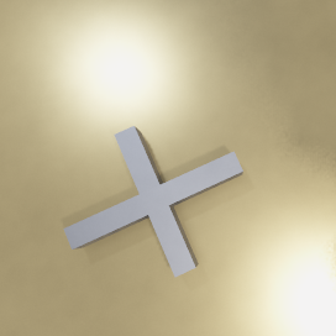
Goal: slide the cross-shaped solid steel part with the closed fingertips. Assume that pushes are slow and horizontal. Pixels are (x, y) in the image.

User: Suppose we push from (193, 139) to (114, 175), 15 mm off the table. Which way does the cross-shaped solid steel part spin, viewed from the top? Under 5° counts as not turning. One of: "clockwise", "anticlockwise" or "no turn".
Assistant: anticlockwise
